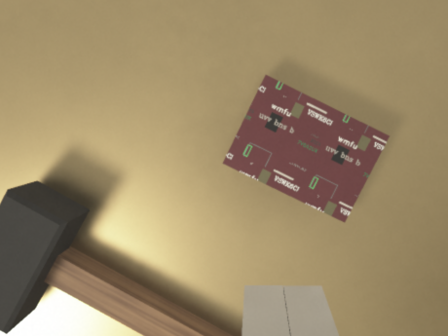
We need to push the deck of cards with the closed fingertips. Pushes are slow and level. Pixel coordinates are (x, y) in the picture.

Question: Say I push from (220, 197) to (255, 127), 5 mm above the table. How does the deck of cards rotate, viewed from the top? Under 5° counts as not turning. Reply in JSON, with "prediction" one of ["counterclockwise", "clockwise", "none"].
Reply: {"prediction": "clockwise"}
